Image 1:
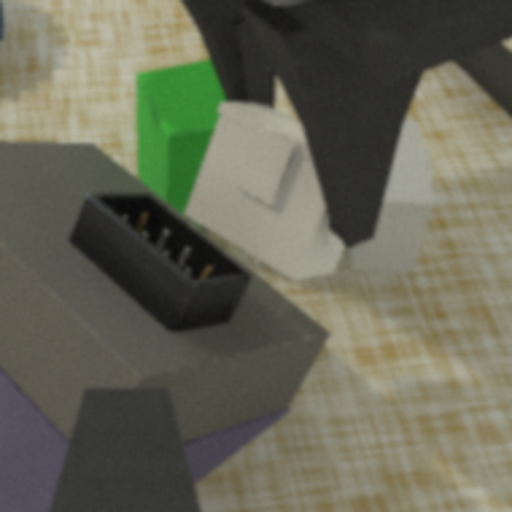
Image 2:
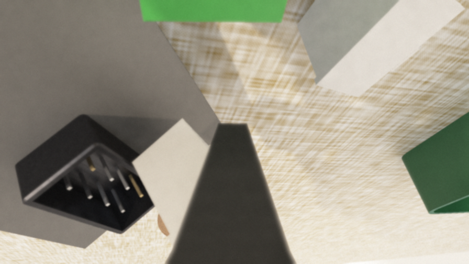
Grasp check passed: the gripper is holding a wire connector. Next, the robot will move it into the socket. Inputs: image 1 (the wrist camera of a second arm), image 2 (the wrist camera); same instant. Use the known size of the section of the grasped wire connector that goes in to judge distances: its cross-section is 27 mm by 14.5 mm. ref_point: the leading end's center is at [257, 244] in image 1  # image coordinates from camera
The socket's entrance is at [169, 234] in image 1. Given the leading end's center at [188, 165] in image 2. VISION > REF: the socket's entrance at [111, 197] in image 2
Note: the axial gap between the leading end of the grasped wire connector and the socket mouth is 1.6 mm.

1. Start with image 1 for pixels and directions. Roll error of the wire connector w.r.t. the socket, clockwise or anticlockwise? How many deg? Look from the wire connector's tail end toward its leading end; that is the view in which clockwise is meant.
anticlockwise, 3°

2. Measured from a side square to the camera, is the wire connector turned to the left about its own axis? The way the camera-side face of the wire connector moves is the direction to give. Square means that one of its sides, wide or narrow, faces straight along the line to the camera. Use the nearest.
yes

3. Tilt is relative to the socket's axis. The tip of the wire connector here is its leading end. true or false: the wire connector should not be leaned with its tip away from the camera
false

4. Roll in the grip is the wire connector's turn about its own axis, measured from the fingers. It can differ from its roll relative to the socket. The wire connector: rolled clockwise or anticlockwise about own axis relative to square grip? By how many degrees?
anticlockwise, 25°

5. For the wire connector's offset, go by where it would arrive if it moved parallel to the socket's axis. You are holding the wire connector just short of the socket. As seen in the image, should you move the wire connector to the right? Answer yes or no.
No

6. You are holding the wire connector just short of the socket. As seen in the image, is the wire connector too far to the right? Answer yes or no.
Yes

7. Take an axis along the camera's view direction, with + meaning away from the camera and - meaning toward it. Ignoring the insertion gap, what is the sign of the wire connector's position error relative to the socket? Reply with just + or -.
+

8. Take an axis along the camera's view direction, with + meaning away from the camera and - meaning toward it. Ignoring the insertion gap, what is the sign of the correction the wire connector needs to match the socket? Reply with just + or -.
-

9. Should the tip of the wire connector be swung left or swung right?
It should be swung left.

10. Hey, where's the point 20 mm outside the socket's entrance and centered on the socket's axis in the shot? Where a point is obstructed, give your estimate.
[213, 138]

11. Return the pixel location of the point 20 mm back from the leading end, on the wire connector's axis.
[295, 148]

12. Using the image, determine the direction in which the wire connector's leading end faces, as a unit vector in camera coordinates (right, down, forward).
[-0.31, 0.88, 0.37]

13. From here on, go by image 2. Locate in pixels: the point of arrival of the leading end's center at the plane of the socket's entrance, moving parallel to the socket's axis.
[185, 161]

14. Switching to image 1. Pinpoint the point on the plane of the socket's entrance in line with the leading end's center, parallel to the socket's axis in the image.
[254, 251]

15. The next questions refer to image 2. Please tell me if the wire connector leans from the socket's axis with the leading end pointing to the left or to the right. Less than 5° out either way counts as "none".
none
